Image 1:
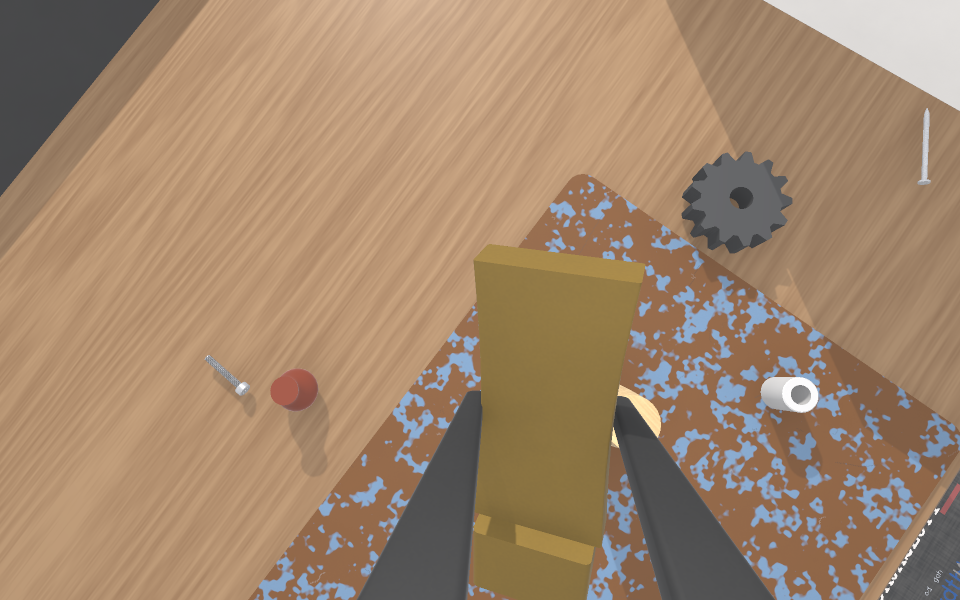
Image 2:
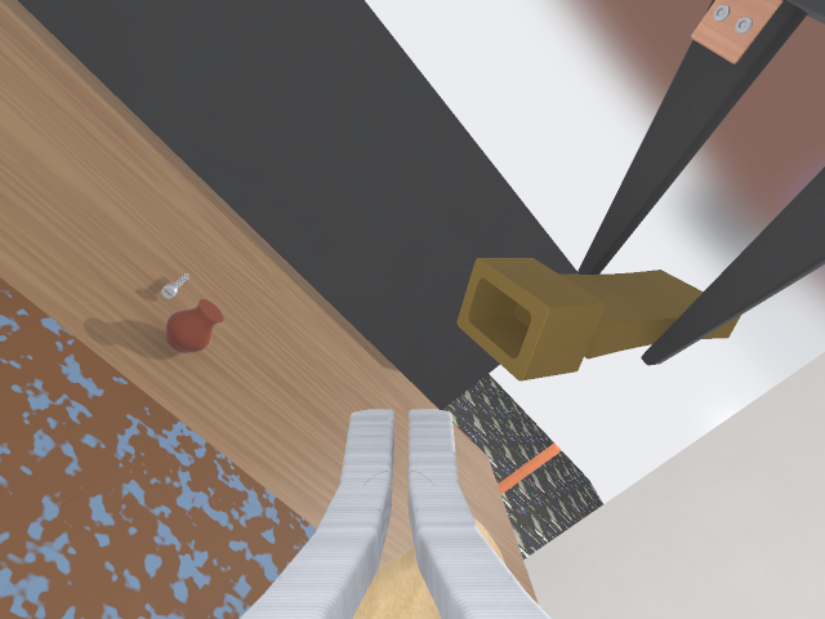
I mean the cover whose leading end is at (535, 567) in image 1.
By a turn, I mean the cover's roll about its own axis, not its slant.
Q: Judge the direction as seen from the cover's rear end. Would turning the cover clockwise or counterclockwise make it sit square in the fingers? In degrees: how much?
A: counterclockwise, 16°
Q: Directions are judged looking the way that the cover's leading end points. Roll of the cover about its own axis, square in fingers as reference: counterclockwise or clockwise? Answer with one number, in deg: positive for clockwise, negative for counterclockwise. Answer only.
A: +16
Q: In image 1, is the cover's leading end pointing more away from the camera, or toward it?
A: away
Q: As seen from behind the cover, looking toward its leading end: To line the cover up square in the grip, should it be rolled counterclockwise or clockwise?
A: counterclockwise
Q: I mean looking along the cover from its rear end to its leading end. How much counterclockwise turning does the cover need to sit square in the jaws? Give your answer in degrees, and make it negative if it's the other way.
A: +16
